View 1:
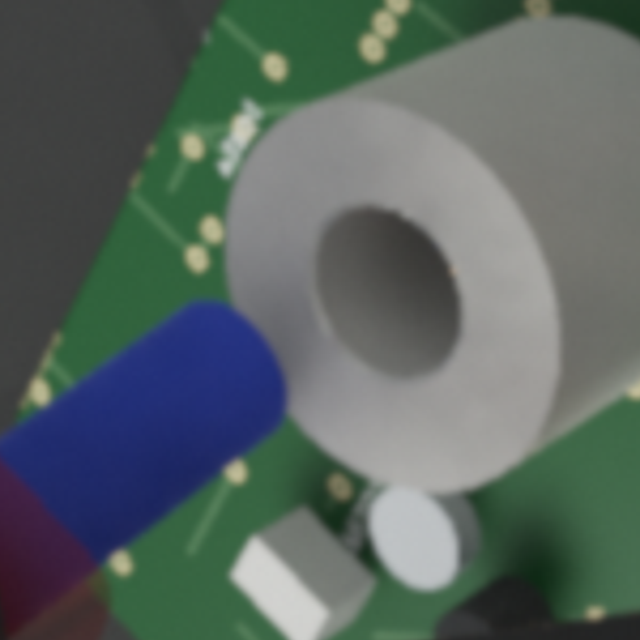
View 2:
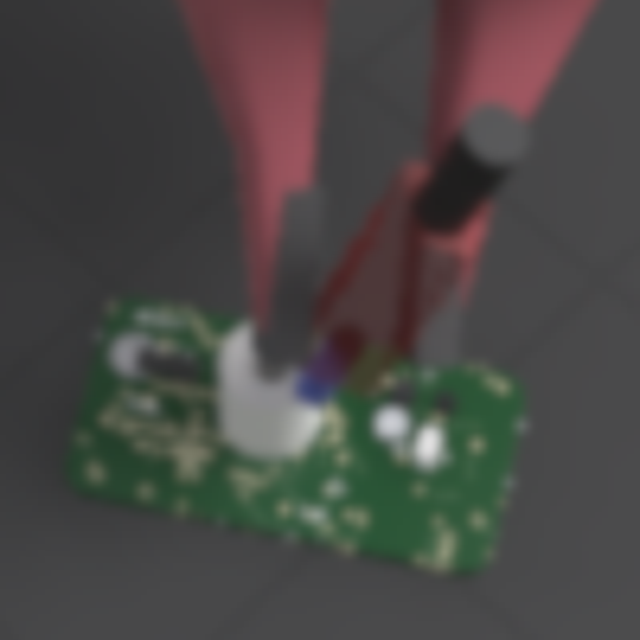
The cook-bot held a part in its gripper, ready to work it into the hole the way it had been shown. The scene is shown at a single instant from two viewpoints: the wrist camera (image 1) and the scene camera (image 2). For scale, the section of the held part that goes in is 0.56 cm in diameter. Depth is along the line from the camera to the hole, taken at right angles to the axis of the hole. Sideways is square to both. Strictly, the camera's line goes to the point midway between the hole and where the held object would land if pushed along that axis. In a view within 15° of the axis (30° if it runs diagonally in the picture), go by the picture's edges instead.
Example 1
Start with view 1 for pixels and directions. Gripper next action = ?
Tilt the part's rear end 7.2 degrees toward the top of the picture and 14.1 degrees to the near side, pivoting on its tip. Move the part 7 mm to the near side. Then guide it straight in.
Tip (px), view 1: (235, 364)
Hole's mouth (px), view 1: (383, 293)
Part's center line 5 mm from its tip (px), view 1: (146, 430)
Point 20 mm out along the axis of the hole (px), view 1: (37, 473)
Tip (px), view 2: (311, 391)
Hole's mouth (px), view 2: (271, 364)
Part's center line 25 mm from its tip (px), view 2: (365, 316)
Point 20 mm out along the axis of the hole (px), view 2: (273, 294)
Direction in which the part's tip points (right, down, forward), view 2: [-0.27, 0.38, 0.89]
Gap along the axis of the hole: 1 mm
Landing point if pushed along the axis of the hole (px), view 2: (311, 394)
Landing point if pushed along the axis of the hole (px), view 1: (248, 357)
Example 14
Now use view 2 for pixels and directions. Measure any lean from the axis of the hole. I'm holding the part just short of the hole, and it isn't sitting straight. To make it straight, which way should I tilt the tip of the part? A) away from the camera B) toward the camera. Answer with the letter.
B
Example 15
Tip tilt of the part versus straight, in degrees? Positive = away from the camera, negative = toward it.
+2.5°
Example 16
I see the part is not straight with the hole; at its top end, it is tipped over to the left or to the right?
It is tipped to the right.
